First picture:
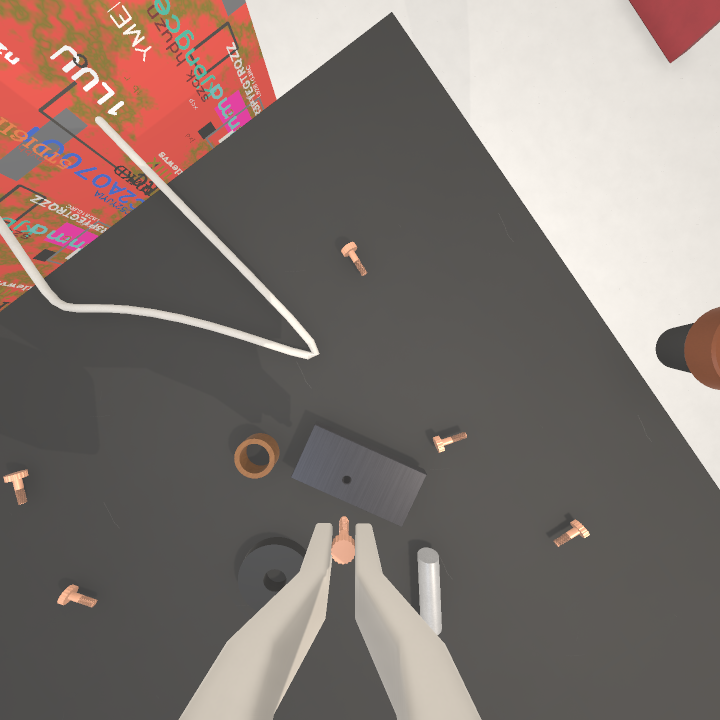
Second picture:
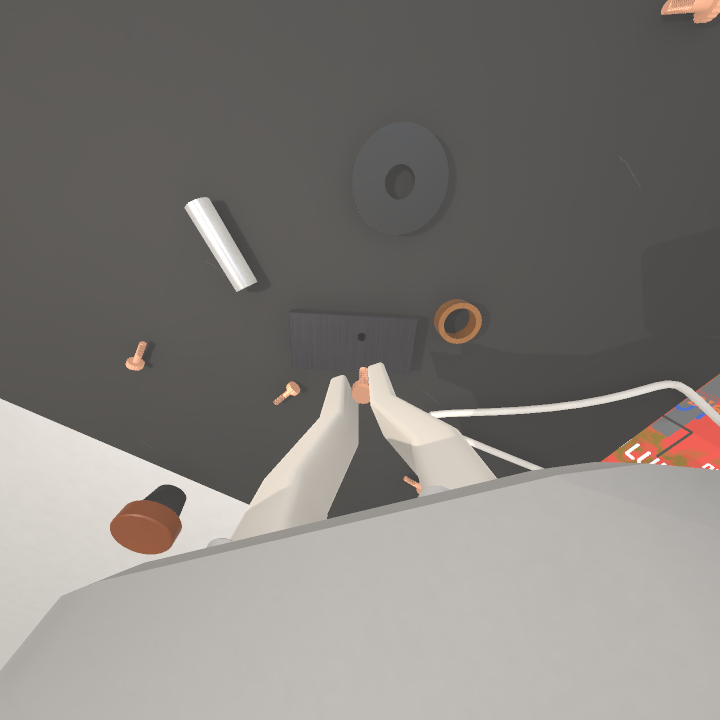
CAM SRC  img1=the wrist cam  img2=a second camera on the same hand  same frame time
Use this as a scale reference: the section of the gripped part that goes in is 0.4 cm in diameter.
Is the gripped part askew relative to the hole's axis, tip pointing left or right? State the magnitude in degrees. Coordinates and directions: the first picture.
Left, 1°

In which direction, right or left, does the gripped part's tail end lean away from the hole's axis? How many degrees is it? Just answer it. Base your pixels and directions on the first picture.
Right, 1°
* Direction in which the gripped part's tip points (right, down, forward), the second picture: [0.04, -0.43, 0.90]
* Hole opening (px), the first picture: (346, 480)
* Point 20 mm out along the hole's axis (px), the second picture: (361, 349)
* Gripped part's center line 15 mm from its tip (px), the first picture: (343, 543)
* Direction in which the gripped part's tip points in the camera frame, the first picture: [-0.02, -0.01, 1.00]
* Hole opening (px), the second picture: (361, 337)
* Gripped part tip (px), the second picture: (363, 370)

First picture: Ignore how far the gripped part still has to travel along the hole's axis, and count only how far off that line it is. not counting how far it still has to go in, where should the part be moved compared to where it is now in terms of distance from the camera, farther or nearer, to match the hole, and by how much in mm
farther, 2 mm

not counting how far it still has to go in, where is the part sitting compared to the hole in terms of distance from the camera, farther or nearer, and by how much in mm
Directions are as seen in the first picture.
nearer, 2 mm
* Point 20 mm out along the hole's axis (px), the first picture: (345, 498)

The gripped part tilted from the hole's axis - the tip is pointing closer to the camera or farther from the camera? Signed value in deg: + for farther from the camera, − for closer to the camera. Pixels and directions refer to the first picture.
2
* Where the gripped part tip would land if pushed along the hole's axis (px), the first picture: (346, 476)
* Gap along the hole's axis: 41 mm
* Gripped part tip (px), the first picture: (344, 520)
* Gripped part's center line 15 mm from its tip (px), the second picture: (363, 387)
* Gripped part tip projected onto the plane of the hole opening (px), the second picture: (363, 340)
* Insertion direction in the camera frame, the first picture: [0.00, -0.04, 1.00]

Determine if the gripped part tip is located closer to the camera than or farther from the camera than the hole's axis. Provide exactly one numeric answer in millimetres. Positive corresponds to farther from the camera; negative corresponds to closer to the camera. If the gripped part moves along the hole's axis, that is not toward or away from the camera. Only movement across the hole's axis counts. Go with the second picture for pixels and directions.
2
